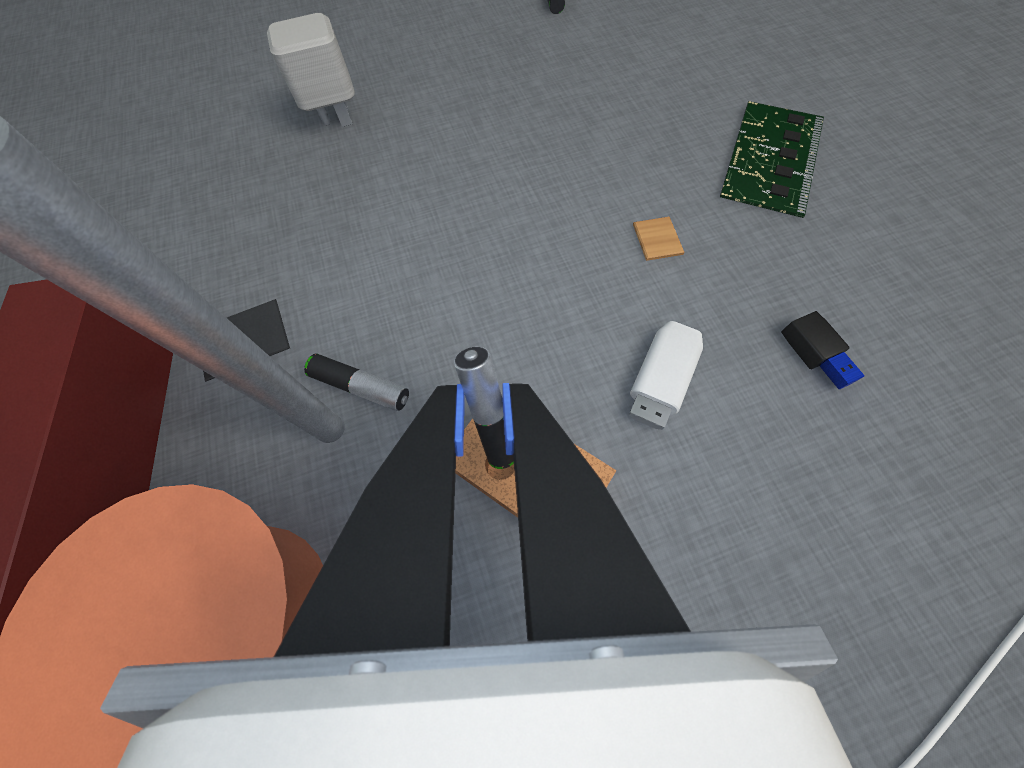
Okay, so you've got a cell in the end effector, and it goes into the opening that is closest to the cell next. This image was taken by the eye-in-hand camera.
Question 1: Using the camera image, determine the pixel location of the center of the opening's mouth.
(500, 464)
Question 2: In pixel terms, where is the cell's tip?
(502, 457)
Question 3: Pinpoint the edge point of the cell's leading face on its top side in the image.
(504, 445)
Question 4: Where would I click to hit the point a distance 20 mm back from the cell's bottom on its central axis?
(490, 417)
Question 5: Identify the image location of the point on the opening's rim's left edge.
(485, 464)
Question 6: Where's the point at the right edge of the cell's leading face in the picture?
(517, 455)
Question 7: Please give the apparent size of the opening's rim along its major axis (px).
31
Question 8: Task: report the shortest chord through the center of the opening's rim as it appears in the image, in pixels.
30
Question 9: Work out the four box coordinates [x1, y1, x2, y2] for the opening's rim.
[485, 448, 516, 479]
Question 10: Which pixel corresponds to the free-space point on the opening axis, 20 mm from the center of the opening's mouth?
(496, 449)
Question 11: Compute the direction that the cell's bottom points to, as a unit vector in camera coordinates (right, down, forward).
[0.18, 0.74, 0.65]
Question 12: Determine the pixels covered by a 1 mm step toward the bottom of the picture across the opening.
2.7
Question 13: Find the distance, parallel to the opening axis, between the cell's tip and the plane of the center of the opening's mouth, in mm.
Hard to tell from nearly end-on: about 2 to 19 mm. A side view would help.
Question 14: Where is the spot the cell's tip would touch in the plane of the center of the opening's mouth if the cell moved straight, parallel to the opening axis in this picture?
(504, 463)
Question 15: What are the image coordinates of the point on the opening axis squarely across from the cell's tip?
(498, 457)
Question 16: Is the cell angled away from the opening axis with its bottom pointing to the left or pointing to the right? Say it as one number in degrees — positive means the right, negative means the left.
8.6
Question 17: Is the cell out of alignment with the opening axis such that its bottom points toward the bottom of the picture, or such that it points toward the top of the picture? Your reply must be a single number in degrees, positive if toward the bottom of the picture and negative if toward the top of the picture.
24.7
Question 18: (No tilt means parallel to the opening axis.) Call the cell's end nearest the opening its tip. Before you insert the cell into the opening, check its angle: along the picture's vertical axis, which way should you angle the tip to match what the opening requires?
Up
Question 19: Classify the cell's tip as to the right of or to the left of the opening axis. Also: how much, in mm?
1.4 mm right
